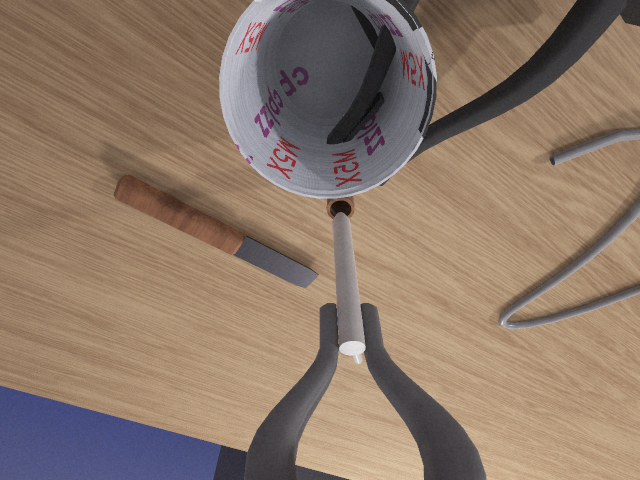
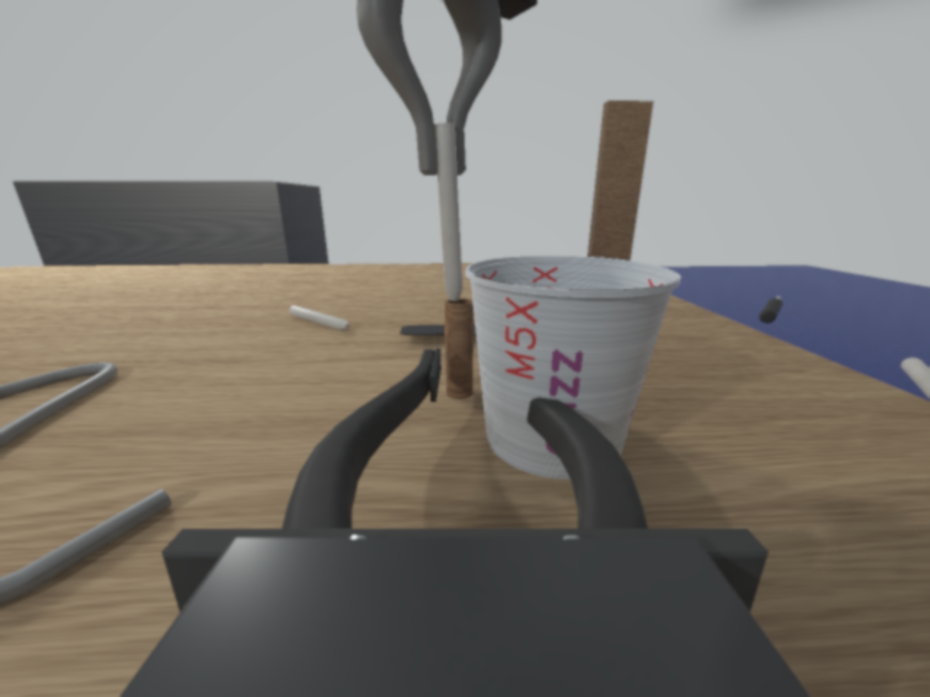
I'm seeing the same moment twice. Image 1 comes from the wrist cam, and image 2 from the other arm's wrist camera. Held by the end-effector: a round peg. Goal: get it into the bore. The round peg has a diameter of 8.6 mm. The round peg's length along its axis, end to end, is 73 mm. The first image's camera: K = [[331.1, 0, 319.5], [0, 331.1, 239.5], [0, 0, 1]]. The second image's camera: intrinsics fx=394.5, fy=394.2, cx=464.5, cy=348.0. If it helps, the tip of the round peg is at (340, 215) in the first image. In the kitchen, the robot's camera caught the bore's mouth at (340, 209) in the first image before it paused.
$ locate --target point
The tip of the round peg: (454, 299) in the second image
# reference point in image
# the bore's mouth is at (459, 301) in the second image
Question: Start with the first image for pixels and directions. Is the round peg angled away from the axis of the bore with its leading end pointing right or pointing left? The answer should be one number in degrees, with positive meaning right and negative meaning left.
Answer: -1.8
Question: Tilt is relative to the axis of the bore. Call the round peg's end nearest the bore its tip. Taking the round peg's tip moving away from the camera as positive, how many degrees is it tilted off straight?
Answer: -2.1°
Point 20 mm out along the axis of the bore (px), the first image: (341, 234)
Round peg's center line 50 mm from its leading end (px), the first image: (347, 293)
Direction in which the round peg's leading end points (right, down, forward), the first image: [-0.01, -0.65, 0.76]
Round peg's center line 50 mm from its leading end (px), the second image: (447, 185)
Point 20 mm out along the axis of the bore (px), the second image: (458, 258)
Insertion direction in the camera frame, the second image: [0.00, 0.94, 0.35]
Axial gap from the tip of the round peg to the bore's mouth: 0.3 mm
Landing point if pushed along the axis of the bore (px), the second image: (454, 300)
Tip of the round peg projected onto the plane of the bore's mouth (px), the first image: (340, 215)
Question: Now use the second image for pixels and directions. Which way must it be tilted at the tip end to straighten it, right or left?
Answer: left
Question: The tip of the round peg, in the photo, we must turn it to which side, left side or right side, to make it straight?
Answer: left
